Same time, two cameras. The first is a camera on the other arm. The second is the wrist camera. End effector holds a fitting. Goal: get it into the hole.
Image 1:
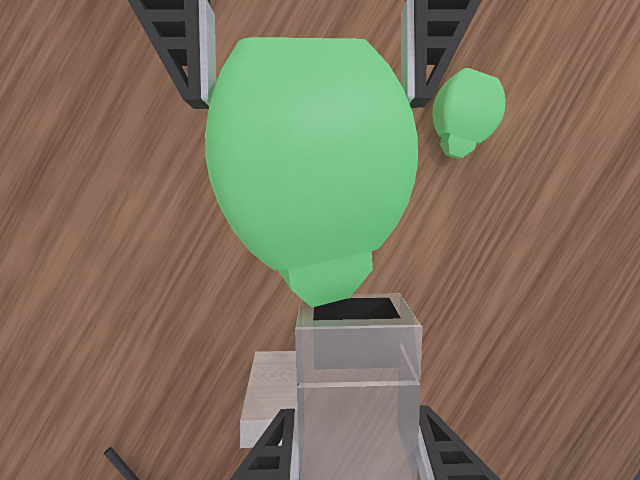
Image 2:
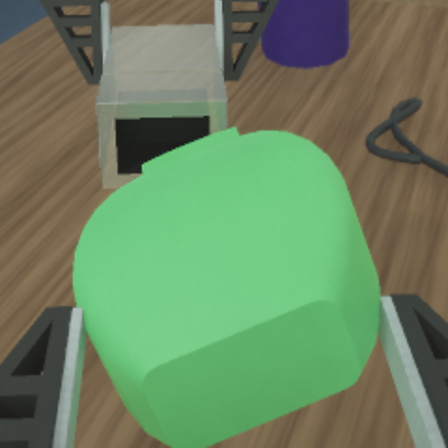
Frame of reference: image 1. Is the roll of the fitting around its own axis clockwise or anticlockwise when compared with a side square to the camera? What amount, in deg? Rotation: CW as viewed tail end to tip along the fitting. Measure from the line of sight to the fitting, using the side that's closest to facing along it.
18° anticlockwise

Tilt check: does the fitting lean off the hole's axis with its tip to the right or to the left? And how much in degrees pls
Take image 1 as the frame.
5° right

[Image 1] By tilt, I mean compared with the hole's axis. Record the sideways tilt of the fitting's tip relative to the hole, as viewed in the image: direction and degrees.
Right, 5°

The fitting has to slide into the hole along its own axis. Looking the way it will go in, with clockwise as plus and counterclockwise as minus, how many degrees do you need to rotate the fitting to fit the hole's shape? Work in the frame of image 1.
+20°

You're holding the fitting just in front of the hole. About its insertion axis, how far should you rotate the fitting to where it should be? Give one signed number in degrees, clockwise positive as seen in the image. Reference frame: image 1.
+20°

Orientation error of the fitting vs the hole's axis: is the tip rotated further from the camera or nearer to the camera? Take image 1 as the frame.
Further

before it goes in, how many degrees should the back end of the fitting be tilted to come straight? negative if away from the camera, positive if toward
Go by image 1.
-6°

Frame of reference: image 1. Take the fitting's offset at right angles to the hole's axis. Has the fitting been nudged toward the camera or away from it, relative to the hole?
Away from it

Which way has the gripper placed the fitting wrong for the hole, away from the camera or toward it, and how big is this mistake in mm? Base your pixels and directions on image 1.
Away from the camera, 1.0 mm.

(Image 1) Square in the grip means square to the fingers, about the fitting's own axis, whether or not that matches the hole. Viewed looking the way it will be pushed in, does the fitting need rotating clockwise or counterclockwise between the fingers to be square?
clockwise

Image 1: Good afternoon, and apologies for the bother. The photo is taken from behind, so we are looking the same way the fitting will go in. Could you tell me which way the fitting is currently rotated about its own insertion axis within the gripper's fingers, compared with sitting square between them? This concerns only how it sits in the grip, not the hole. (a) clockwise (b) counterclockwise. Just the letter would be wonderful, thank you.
b
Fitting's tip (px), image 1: (326, 297)
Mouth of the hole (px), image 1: (354, 307)
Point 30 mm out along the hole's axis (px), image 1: (354, 198)
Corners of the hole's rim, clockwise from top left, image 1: (314, 298), (389, 297), (401, 318), (313, 320)
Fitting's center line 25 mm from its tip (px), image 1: (316, 208)
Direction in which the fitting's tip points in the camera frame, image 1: [0.09, 0.96, 0.25]
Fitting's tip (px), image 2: (196, 156)
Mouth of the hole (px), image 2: (163, 145)
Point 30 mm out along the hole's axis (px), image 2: (162, 233)
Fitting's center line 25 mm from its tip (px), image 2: (212, 218)
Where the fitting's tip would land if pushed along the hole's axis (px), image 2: (195, 149)
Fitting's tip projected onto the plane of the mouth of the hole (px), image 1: (326, 306)
